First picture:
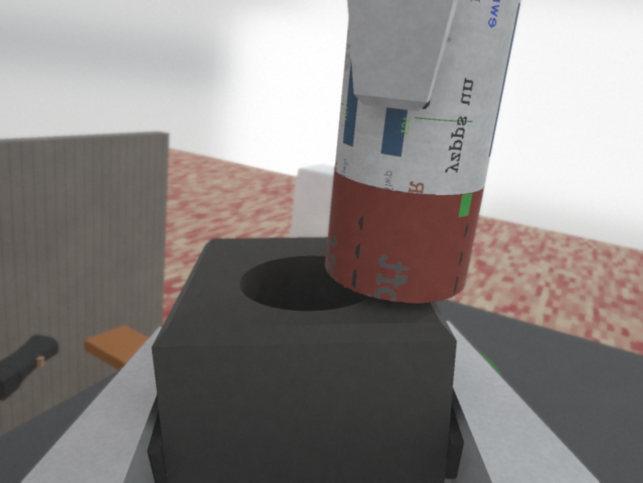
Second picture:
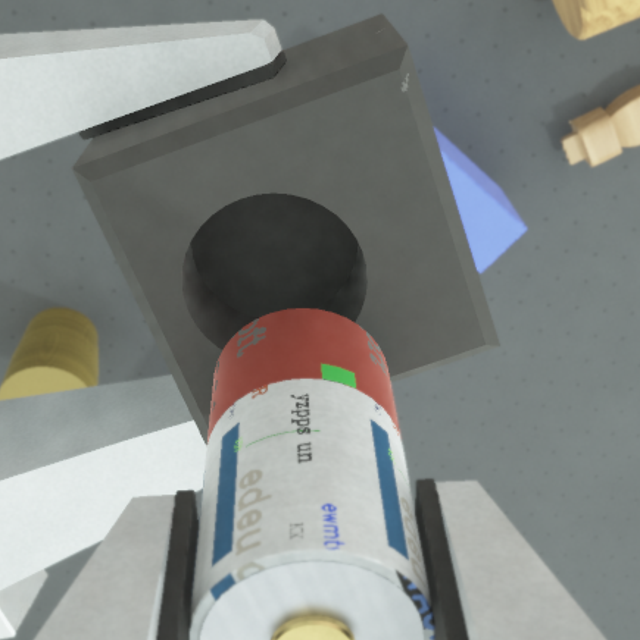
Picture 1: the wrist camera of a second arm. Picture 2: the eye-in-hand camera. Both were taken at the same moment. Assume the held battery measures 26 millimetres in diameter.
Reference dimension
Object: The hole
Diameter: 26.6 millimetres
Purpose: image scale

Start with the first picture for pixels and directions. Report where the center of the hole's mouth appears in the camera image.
(310, 279)
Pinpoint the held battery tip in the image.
(394, 272)
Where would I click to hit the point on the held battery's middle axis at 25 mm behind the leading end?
(413, 137)
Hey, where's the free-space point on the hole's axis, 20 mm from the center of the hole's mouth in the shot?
(308, 175)
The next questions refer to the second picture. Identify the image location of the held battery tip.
(301, 383)
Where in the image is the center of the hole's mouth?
(275, 282)
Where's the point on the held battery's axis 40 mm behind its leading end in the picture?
(309, 576)
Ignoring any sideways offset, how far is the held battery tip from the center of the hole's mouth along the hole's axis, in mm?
2.0 mm
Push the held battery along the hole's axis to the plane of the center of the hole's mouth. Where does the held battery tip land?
(301, 377)
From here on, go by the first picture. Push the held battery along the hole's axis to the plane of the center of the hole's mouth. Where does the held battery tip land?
(393, 282)
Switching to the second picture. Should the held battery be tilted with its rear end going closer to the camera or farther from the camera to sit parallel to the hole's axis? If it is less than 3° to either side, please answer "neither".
closer
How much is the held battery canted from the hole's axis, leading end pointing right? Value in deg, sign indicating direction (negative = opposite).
0
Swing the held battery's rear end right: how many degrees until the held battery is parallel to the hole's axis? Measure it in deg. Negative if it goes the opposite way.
0
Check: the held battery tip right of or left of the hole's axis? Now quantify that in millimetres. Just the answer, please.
right, 3.4 mm
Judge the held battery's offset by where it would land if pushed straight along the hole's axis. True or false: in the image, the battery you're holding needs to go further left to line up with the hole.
True
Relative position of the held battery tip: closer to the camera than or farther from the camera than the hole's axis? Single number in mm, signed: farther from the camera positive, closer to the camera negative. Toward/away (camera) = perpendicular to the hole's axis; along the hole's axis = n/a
15.4
